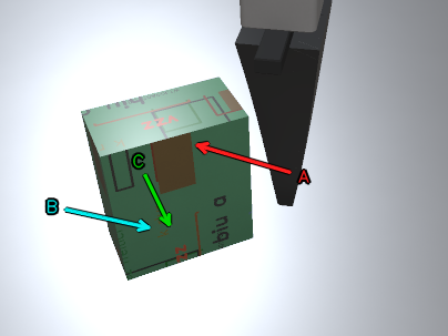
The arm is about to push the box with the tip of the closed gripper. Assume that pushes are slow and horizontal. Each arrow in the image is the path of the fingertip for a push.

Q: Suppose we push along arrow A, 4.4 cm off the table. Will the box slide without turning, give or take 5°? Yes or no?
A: No
